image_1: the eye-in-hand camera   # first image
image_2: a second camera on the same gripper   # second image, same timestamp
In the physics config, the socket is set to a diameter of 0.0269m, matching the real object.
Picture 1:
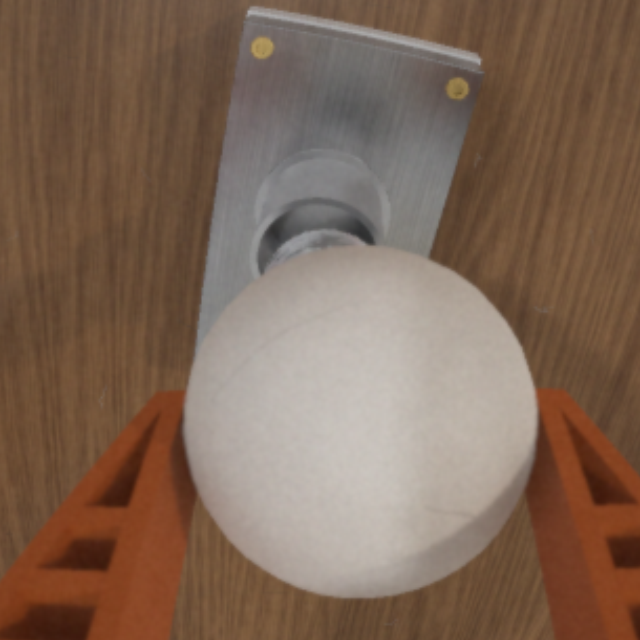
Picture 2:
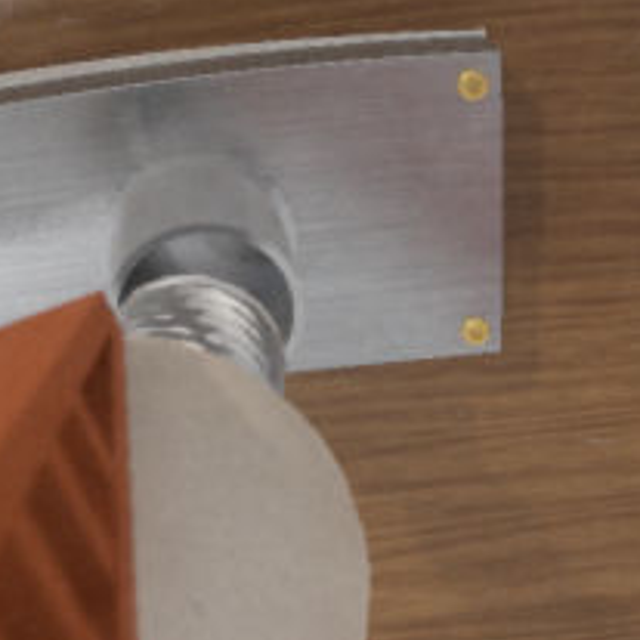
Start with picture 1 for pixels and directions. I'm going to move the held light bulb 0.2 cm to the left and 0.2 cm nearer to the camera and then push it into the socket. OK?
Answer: Not yet. That move goes the wrong way. Swing the held light bulb's rear end 7° to the left and 9° further from the camera, pivoting on its leading end. Move the held light bulb 0.2 cm to the left and 0.2 cm further from the camera. Then guide it straight in.
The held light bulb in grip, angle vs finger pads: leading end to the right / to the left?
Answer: left
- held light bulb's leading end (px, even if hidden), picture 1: (323, 287)
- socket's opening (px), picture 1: (317, 260)
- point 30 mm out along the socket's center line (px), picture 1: (310, 329)
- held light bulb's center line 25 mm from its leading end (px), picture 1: (336, 334)
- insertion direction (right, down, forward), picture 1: [0.00, -0.64, 0.77]
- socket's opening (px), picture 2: (205, 316)
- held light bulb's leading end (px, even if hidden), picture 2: (195, 357)
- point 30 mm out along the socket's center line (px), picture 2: (216, 417)
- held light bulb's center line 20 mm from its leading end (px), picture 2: (173, 421)
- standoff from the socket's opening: 1.6 cm
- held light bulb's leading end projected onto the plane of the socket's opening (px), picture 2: (191, 308)
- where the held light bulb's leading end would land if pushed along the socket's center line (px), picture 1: (325, 254)
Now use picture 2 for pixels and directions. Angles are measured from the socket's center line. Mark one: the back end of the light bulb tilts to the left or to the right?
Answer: left
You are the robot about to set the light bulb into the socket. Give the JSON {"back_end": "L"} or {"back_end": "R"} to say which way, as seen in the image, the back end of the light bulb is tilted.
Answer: {"back_end": "L"}
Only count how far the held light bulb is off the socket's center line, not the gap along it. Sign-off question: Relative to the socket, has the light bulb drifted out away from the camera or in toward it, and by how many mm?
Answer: In toward the camera, 1 mm
